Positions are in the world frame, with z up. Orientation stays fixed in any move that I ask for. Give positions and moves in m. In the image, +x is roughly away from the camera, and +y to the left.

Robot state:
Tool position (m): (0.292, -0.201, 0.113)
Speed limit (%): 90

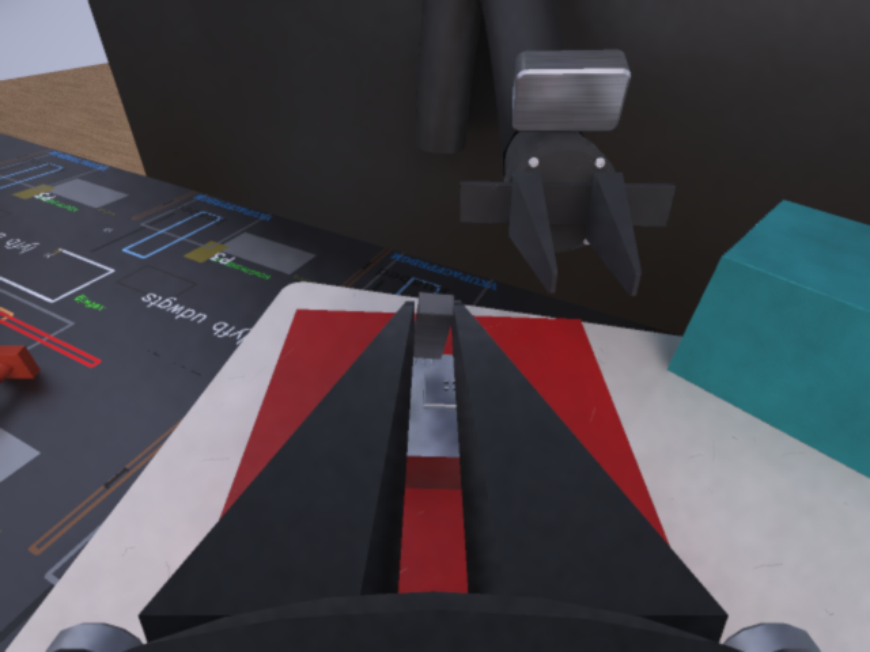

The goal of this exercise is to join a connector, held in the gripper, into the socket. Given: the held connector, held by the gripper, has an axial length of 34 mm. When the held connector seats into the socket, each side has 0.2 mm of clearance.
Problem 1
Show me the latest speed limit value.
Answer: 90%

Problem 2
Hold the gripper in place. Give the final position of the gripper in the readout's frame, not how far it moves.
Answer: (0.292, -0.201, 0.113)

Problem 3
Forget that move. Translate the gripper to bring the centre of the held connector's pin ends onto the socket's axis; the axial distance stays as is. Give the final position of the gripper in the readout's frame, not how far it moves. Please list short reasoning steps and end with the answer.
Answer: Now at (0.292, -0.201, 0.113)
Move by (-0.007, -0.009, 0.000)
x: 0.292 - 0.007 = 0.285
y: -0.201 - 0.009 = -0.210
z: 0.113 + 0.000 = 0.113
Answer: (0.285, -0.210, 0.113)
